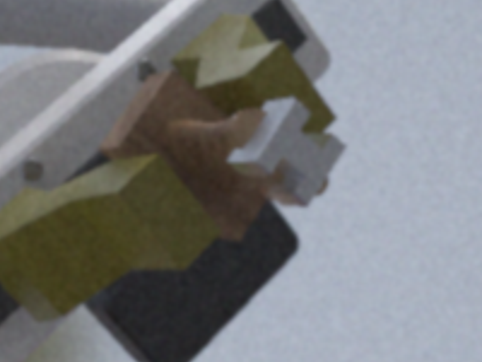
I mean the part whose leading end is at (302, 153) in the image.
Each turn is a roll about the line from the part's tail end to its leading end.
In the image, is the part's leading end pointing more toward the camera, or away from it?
toward

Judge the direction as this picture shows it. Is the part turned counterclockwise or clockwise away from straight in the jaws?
counterclockwise

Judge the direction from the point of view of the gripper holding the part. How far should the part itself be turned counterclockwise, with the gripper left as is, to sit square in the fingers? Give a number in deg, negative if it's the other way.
+13

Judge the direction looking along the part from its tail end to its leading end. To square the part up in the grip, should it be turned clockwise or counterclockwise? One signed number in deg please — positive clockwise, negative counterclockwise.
-13
